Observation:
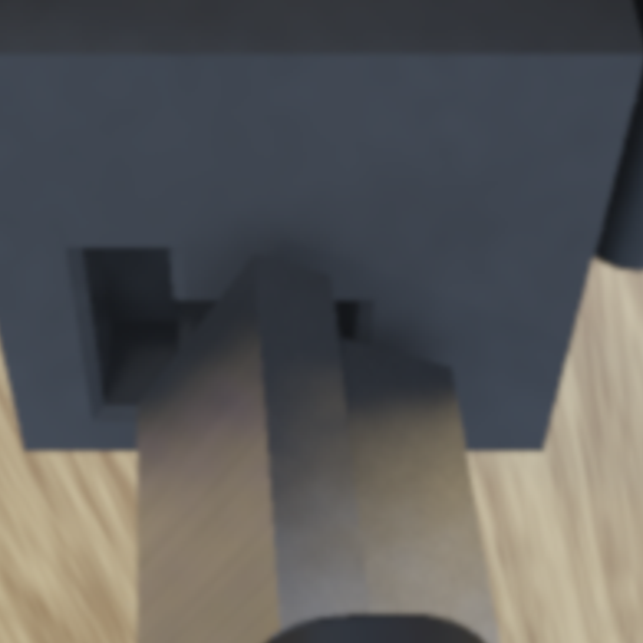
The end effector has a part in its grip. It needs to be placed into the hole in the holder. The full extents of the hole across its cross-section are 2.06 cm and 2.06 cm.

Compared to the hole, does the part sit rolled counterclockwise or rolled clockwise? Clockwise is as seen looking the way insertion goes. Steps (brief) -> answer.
Across its tip, its midline runs from (191, 334) to (424, 394)
Matched to the hole, that would run from (179, 371) to (443, 358)
So it's rolled about 27° clockwise
Final answer: Clockwise
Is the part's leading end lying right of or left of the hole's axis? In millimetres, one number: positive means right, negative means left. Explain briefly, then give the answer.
Tip at (311, 365), hole at (225, 341)
Gap along the axis ≈ 2.3 mm
Pushed straight in, it lands at (311, 341)
Its miss has a component of 86.0 px right
Scale that way ≈ 12.88 px/mm
Offset = 86.0 / 12.88 = 6.7 mm
Final answer: 6.7
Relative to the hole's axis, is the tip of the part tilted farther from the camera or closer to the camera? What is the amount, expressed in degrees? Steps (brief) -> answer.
If it were straight, the part would be seen about 54° from end-on
It's seen about 55° from end-on
Its back end leans 55 - 54 = 1° farther from the camera, so its tip points closer to the camera
Final answer: Closer, 1 degree
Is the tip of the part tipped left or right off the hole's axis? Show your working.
Tip at (311, 365)
10 mm back along its center line: (323, 479)
If it were straight, that would be at (314, 479)
The difference has a component of 8.2 px right
At about 13.89 px/mm, that's 8.2 / 13.89 = 0.6 mm
Its back end leans asin(0.6 / 10) = 3° that way, so its tip points left
Final answer: Left
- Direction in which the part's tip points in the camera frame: [-0.06, -0.74, 0.67]
